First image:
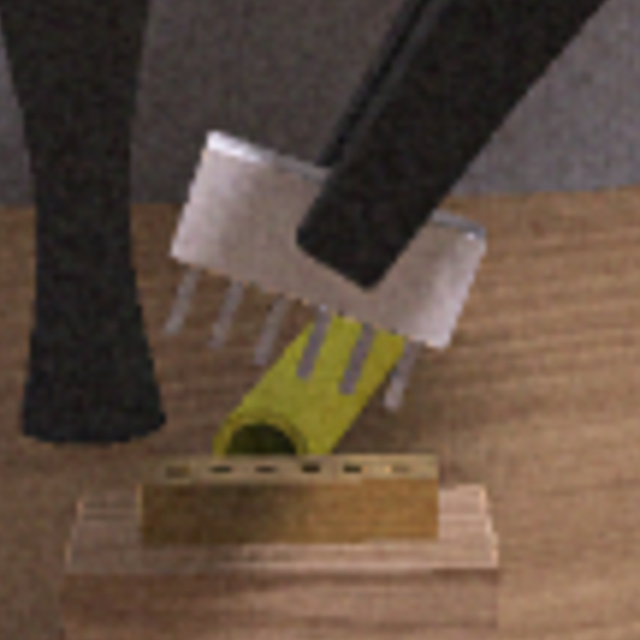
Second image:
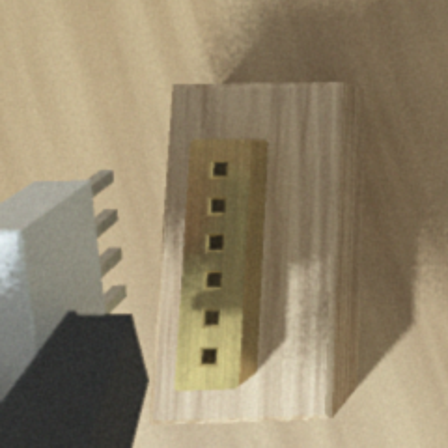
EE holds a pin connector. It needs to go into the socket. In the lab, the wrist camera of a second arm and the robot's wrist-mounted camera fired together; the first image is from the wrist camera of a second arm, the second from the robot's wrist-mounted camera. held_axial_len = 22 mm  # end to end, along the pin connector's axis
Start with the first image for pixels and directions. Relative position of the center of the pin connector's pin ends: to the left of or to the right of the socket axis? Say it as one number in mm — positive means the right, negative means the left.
-0.6

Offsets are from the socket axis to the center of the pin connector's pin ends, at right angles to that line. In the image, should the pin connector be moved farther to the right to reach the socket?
Yes

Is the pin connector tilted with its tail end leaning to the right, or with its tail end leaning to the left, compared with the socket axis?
right

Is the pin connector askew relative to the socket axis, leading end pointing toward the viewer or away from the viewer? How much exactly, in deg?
away, 2°

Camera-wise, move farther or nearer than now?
Farther
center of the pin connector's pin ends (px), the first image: [280, 369]
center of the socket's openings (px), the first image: [287, 468]
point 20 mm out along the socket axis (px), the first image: [285, 297]
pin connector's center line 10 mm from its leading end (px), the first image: [311, 285]
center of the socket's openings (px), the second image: [213, 261]
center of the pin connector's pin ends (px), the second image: [117, 271]
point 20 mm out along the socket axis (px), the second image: [149, 282]
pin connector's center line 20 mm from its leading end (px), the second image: [18, 368]
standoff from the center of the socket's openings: 13.7 mm
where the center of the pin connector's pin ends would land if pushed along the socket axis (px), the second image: [165, 258]
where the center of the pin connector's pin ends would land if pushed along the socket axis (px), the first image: [282, 488]
